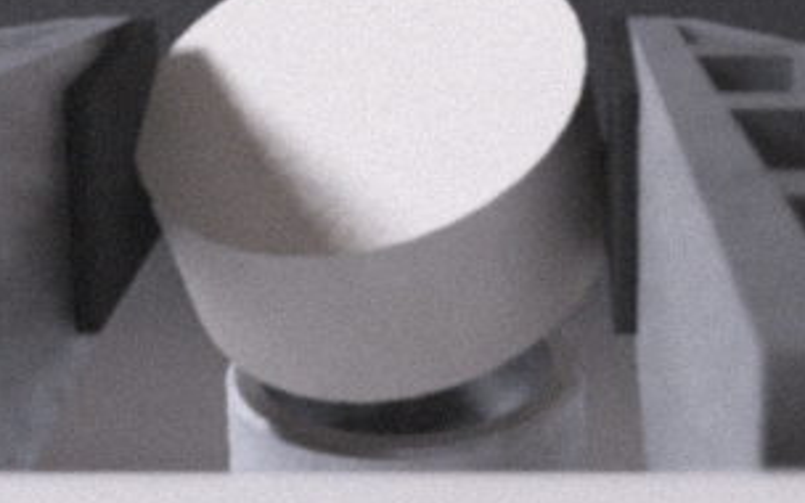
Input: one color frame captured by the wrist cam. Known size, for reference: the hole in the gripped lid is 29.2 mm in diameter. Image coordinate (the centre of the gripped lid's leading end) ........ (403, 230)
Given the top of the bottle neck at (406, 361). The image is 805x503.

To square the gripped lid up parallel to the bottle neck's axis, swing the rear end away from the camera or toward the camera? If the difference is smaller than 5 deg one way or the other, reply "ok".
Away
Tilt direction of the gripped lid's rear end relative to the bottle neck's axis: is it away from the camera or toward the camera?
Toward
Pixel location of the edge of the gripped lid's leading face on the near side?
(425, 396)
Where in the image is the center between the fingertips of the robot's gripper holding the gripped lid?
(383, 125)
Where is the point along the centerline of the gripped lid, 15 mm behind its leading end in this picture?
(360, 91)
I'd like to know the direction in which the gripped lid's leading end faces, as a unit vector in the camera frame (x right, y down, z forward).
[0.16, 0.78, 0.61]
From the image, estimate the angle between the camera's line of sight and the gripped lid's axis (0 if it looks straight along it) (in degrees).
45.4 deg
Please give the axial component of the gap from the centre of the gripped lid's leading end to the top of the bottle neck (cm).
1.1 cm
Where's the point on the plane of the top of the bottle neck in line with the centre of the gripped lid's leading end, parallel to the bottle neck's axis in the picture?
(406, 361)
